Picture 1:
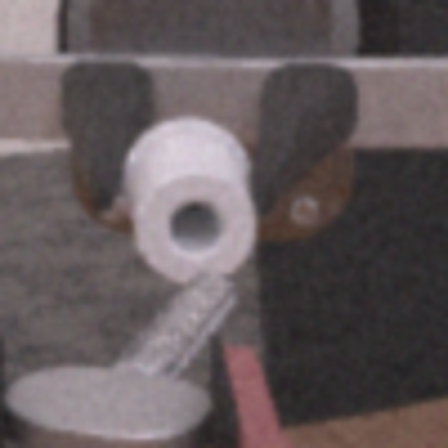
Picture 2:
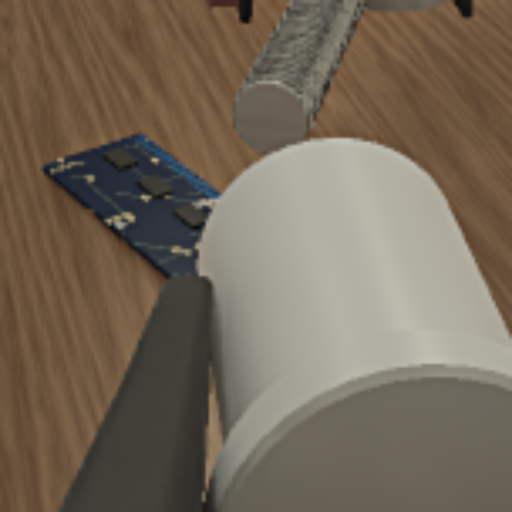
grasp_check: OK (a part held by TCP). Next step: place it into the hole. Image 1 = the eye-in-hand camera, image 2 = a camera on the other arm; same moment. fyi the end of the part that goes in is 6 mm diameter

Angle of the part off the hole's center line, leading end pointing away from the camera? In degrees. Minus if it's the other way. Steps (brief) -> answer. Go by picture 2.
Leading end at (269, 119)
20 mm back along its center line: (321, 19)
If it were straight, that would be at (239, 10)
The difference has a component of 26.5 px away from the camera
At about 10.98 px/mm, that's 26.5 / 10.98 = 2.4 mm
Its tail end leans asin(2.4 / 20) = 7° that way, so its leading end points towards the camera
So: -7
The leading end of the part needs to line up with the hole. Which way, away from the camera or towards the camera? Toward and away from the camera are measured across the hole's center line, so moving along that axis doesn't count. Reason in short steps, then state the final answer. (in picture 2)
Picture 2: leading end at (269, 119), hole at (327, 255)
Picture 1: leading end at (212, 293), hole at (196, 229)
Let g be the gap along the axis, d the offset away from picture 2's camera, and s the offset to the right in picture 2
s ≈ -1.1 mm
In picture 2 it looks 10.0 mm out along the axis: 0.54 g - 0.84 d - 0.01 s = 10.0
In picture 1 it looks 7.6 mm out along the axis: 0.29 g + 0.85 d - 0.44 s = 7.6
Solving: g = 20.6 mm, d = 1.3 mm
So: towards
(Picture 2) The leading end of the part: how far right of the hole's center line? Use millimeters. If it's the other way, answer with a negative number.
-1.1
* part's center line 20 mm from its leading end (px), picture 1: (157, 358)
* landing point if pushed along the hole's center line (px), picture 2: (314, 279)
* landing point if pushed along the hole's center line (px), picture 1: (201, 241)
